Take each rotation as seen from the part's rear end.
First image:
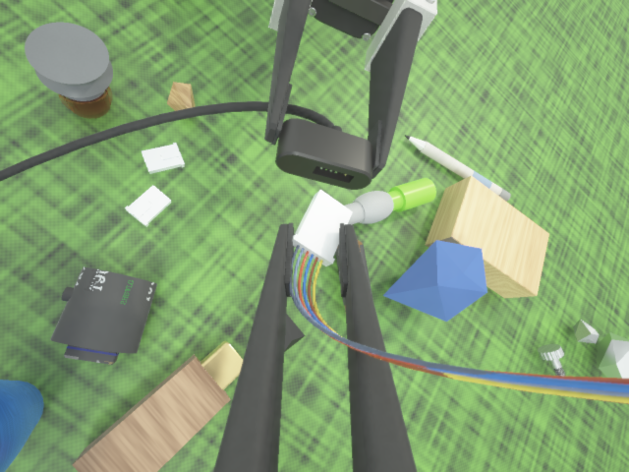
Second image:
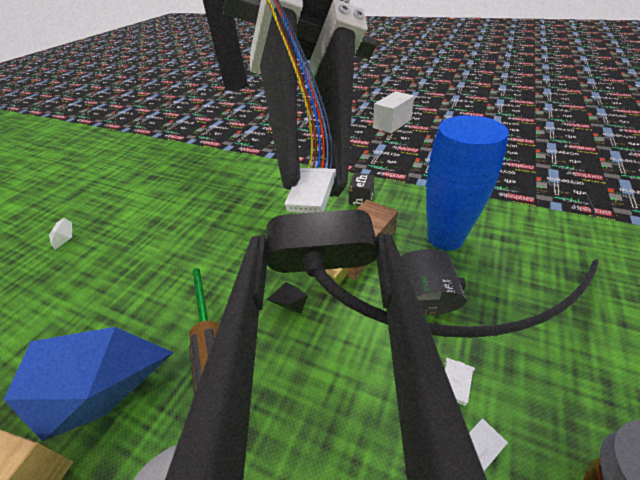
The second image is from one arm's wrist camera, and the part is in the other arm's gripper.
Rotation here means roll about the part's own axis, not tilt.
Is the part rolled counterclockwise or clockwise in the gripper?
Clockwise
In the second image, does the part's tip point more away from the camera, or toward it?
Toward
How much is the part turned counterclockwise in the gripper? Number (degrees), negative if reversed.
-29
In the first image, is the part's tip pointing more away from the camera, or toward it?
Away
